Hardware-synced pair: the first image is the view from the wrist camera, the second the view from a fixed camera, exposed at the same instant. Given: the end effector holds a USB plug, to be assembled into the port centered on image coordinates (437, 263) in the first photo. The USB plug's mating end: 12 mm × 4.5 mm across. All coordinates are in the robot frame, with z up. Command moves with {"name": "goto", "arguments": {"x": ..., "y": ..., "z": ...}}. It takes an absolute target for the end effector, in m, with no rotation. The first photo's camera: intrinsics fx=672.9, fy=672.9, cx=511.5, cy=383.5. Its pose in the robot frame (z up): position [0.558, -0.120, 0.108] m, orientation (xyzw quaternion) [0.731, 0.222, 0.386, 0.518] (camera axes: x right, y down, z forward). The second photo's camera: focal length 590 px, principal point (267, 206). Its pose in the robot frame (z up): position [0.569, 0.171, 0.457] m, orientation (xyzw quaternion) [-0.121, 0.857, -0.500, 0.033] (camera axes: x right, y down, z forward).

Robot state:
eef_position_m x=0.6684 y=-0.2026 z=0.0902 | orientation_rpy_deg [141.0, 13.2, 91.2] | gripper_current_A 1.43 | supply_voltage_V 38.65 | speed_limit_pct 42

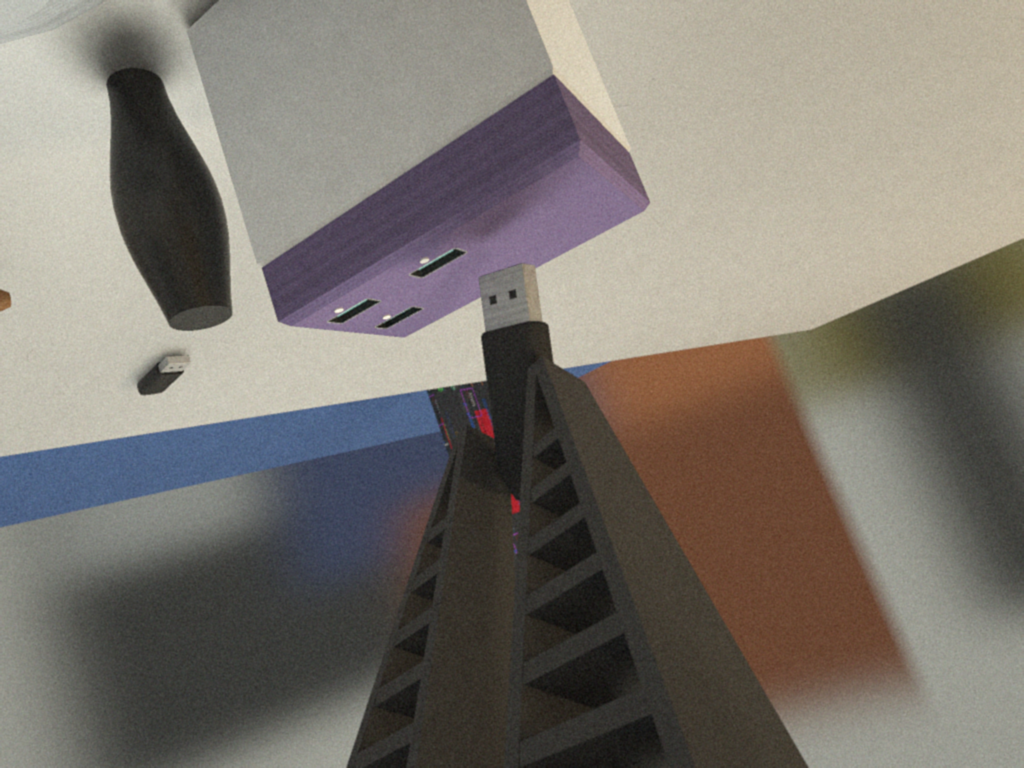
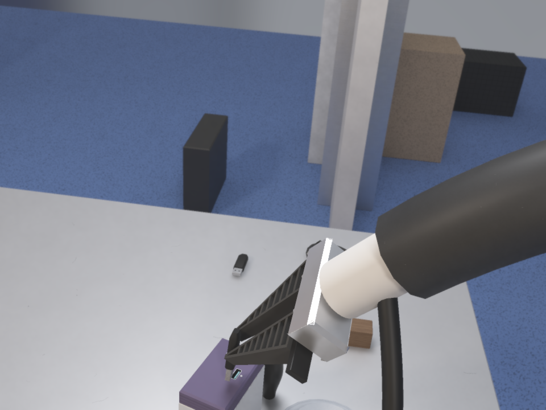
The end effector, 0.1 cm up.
{"name": "goto", "arguments": {"x": 0.6684, "y": -0.2026, "z": 0.0912}}
